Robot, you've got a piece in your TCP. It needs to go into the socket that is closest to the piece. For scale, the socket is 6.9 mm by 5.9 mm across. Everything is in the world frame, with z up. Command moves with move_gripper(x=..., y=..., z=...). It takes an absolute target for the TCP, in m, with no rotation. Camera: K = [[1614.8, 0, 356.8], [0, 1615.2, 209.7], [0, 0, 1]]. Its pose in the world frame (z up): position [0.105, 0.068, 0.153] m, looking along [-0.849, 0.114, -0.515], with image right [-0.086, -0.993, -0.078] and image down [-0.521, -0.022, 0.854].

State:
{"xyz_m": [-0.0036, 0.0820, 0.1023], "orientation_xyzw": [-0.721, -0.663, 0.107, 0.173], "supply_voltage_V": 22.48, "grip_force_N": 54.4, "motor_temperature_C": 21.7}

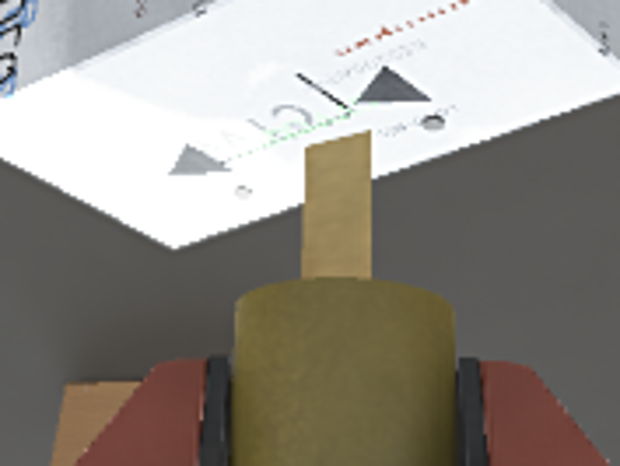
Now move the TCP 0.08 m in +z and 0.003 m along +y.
move_gripper(x=-0.0036, y=0.0850, z=0.1823)
